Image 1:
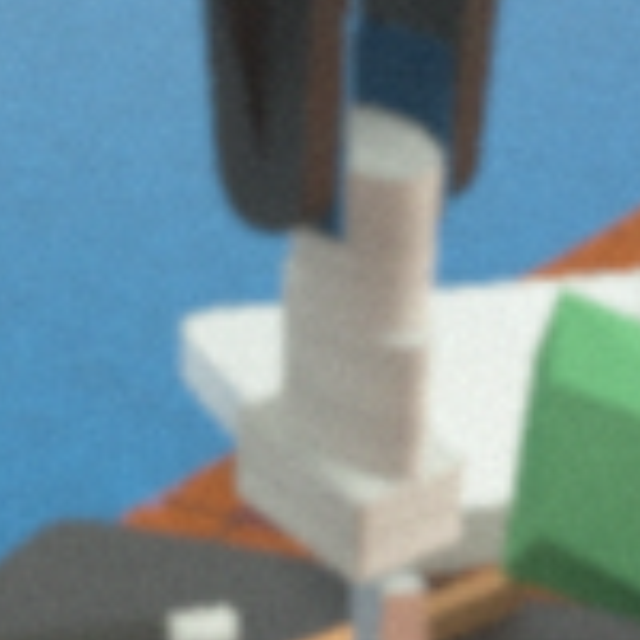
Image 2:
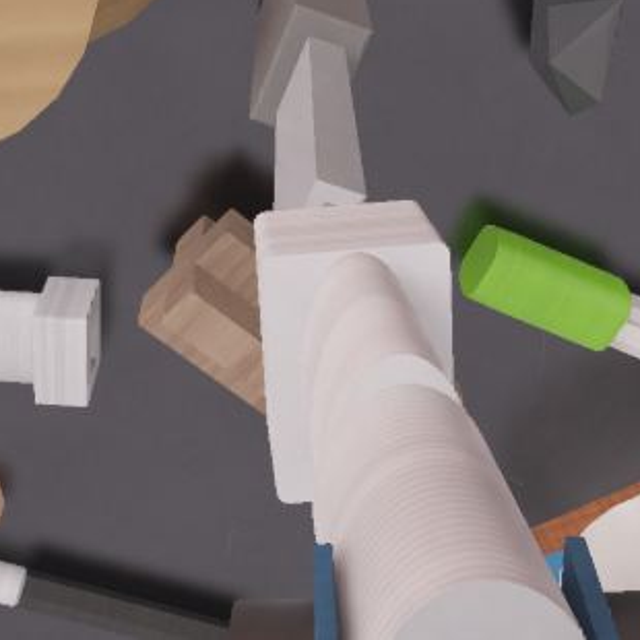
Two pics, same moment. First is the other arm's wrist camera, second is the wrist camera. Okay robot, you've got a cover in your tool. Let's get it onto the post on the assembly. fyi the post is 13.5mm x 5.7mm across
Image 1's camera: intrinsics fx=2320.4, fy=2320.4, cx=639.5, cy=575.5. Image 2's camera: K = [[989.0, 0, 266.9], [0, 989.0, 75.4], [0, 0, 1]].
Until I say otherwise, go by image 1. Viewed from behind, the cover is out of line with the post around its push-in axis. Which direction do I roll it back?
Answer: Clockwise
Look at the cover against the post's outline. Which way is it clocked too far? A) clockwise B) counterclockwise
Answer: B
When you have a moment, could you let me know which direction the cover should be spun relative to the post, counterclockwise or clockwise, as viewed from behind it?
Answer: Clockwise
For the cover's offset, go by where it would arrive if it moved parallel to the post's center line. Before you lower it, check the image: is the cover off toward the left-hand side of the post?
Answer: Yes
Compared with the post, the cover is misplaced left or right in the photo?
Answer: Left
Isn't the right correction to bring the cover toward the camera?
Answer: Yes
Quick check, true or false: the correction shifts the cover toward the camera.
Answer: True
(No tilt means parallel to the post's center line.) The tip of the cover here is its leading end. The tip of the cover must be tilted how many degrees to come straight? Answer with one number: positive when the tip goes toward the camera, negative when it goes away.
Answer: +12°
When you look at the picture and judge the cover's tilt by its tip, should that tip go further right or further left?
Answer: The tip should go further right.
